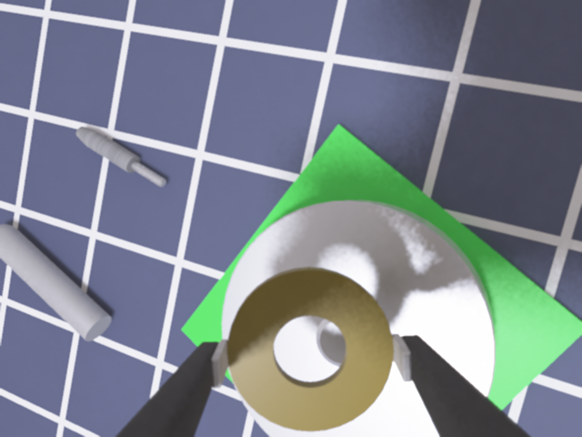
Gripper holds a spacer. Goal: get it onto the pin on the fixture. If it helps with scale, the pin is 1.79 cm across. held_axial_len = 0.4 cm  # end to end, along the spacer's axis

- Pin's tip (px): (340, 342)
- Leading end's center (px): (309, 346)
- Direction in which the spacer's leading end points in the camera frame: [0.02, -0.10, 0.99]
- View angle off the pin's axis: 22 degrees
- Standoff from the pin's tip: 29 mm
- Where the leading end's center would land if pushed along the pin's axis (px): (338, 321)
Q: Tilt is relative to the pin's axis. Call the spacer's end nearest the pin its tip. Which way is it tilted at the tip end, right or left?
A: left
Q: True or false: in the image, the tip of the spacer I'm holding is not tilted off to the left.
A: False
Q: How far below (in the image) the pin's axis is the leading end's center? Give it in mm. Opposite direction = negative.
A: -7
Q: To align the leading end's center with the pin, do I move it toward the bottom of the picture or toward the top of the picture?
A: Down
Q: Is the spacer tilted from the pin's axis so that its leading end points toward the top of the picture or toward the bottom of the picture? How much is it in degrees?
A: Up, 3 degrees
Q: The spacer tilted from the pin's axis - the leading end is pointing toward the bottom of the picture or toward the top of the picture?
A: Up
